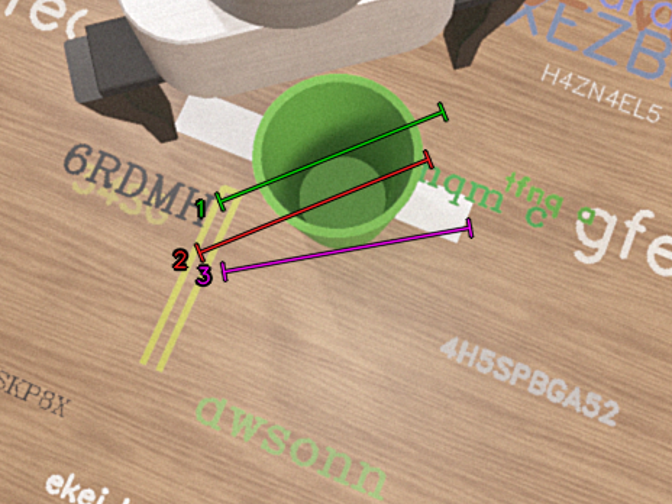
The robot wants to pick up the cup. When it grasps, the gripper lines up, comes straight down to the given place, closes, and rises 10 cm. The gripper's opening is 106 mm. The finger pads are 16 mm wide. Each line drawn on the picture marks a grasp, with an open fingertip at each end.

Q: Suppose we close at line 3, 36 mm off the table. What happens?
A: It slips out as the fingers close.
